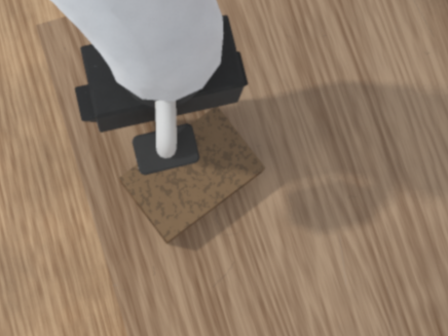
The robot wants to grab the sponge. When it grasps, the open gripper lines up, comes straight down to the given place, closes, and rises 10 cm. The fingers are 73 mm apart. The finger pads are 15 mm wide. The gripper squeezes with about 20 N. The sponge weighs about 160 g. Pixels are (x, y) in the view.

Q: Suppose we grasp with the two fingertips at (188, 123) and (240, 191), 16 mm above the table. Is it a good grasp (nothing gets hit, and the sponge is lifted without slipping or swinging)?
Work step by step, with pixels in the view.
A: Way in: clear.
The fingers overlap it by 13 mm from their tips.
Width at the pads: 66 mm
Once gripped, the pads press on it head-on.
Weight: about 160 g
Center of mass: (191, 175), 24 mm horizontally from the middle of where it's gripped
The pads can hold that.
Answer: Yes.
